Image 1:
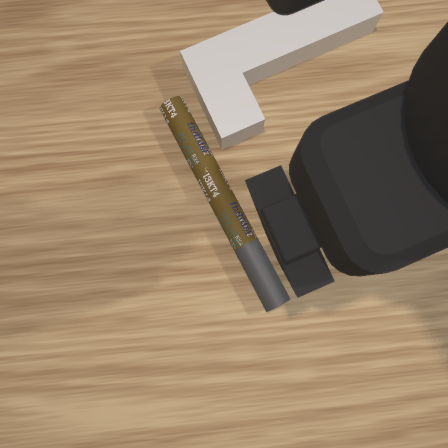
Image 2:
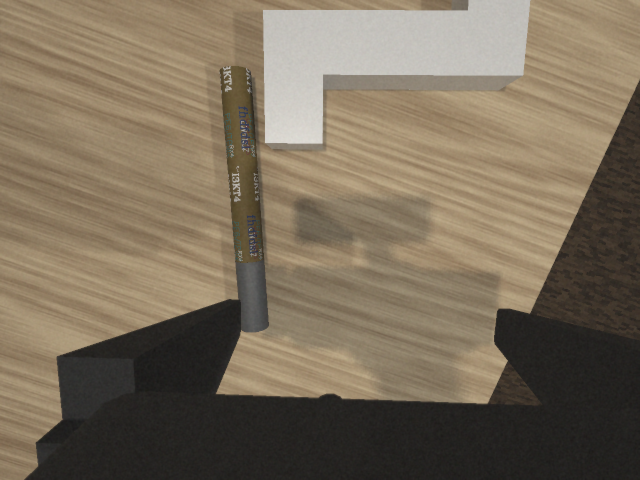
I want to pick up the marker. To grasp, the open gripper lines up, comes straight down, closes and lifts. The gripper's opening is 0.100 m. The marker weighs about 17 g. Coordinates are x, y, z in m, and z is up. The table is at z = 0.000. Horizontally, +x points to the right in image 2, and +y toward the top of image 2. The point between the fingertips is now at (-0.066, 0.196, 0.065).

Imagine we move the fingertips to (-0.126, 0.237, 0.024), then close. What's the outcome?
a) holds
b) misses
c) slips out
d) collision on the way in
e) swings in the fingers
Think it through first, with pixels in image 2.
Open fingertips: (141, 207) and (339, 213)
Their height above the table: 0.024 m
Way in: clear.
Between the pads: nothing. They close 0.008 m short of it.
Answer: b

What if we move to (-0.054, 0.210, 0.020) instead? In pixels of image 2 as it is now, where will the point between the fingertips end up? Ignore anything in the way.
(380, 261)

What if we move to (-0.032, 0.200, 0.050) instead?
(440, 297)
